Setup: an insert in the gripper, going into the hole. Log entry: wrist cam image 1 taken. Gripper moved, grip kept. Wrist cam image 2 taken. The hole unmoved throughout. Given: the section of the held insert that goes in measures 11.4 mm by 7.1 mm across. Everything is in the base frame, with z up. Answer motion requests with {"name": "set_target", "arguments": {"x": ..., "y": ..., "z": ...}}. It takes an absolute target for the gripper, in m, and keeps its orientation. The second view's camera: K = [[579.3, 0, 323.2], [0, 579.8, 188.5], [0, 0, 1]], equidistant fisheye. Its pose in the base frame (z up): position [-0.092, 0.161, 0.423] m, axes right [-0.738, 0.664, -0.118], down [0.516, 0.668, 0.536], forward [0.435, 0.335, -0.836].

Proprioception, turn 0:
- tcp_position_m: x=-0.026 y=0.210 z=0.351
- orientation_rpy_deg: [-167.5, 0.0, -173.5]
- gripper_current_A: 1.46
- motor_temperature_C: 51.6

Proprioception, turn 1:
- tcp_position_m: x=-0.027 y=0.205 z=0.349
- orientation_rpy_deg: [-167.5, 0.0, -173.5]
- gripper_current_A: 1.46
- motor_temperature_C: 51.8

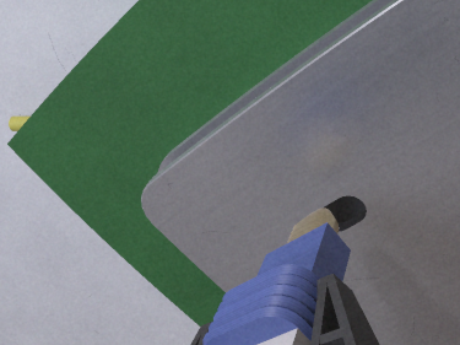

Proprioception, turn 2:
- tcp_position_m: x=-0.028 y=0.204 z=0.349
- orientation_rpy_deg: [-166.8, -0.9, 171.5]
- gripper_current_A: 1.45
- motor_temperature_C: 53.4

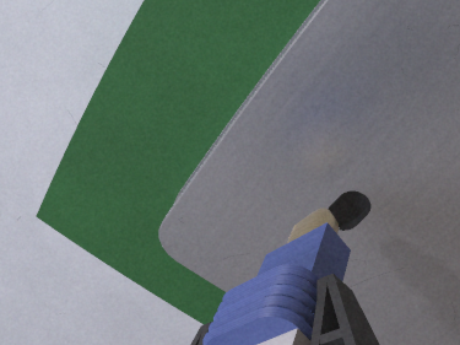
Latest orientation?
[-166.8, -0.9, 171.5]
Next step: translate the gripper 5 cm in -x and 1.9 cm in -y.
{"name": "set_target", "arguments": {"x": -0.078, "y": 0.185, "z": 0.349}}
